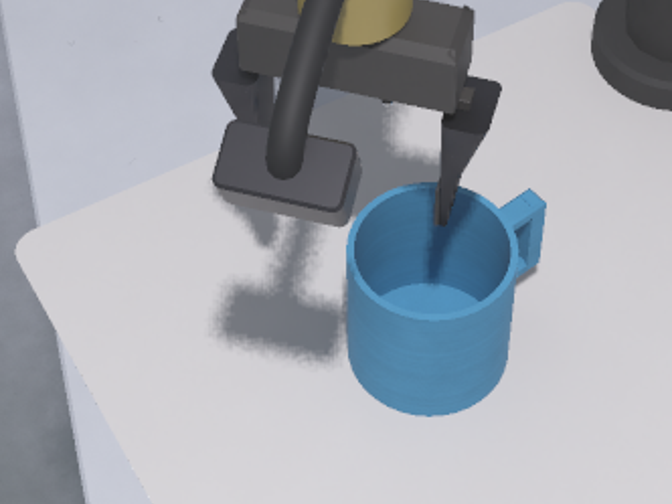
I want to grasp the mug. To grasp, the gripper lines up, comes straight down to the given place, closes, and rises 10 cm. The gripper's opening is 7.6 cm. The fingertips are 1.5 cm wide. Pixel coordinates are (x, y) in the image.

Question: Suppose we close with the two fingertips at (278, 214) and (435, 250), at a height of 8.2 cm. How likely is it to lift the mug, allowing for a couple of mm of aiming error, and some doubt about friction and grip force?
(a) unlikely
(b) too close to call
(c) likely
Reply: b
